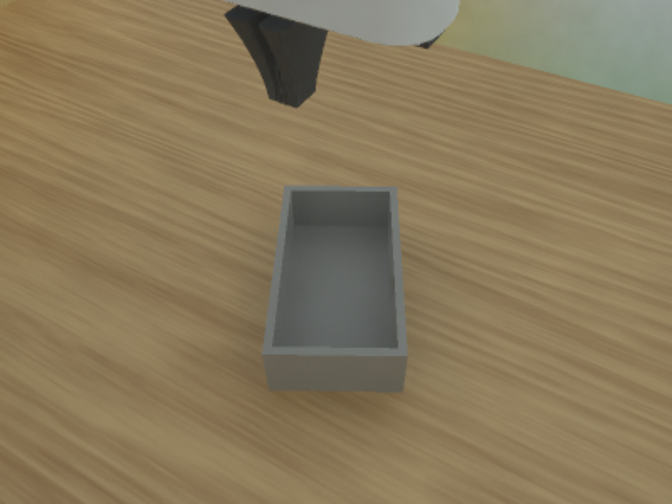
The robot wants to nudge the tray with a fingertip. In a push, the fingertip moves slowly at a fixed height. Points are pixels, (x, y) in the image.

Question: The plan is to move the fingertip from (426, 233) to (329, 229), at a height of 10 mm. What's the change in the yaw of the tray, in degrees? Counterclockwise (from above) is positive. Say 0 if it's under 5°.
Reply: 38
